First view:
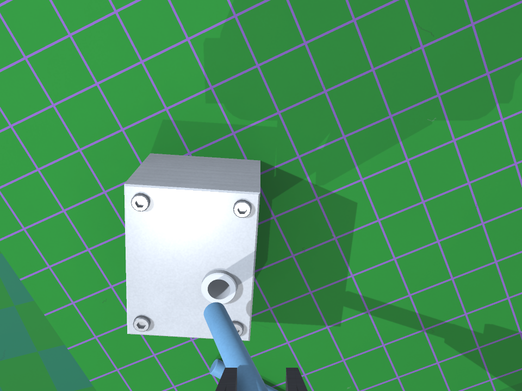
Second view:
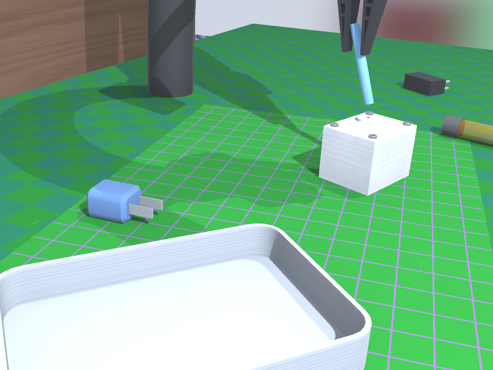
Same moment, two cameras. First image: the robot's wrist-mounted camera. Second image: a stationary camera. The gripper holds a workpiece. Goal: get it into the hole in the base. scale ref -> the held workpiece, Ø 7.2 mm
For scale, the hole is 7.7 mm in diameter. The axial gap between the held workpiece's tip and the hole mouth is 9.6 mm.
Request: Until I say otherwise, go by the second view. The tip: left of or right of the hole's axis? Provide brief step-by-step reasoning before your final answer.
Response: Tip at [368, 104], hole at [364, 117]
Gap along the axis ≈ 9.6 mm
Pushed straight in, it lands at [367, 116]
Its miss has a component of 2.6 px right
Scale that way ≈ 1.35 px/mm
Offset = 2.6 / 1.35 = 1.9 mm
Final answer: right
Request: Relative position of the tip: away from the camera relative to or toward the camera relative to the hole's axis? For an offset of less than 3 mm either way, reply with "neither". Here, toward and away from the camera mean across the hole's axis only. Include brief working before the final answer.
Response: The second view: tip at [368, 104], hole at [364, 117]
The first view: tip at [214, 311], hole at [218, 289]
Let g be the gap along the axis, d the offset away from the second view's camera, and s the offset to the right in the second view
s ≈ 2.0 mm
In the second view it looks 9.8 mm out along the axis: 0.96 g + 0.29 d = 9.8
In the first view it looks -0.3 mm across the axis (right is positive): 0.61 d - 0.79 s = -0.3
Solving: g = 9.6 mm, d = 2.1 mm
Final answer: neither
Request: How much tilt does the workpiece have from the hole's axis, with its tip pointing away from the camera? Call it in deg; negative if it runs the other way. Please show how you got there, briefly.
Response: If it were straight, the workpiece would be seen about 75° from end-on
It's seen about 82° from end-on
Its back end leans 82 - 75 = 7° away from the camera, so its tip points toward the camera
Final answer: -7
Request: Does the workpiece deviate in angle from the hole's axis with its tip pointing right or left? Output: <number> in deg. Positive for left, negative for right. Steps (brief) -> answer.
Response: Tip at [368, 104]
50 mm back along its center line: [357, 36]
If it were straight, that would be at [377, 36]
The difference has a component of 20.6 px left
At about 1.41 px/mm, that's 20.6 / 1.41 = 14.6 mm
Its back end leans asin(14.6 / 50) = 17° that way, so its tip points right
Final answer: -17
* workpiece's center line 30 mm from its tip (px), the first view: [240, 366]
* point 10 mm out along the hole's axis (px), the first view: [216, 305]
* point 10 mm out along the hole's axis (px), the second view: [366, 104]
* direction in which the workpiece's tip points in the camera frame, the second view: [0.22, 0.95, 0.22]
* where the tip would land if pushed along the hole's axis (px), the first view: [216, 296]
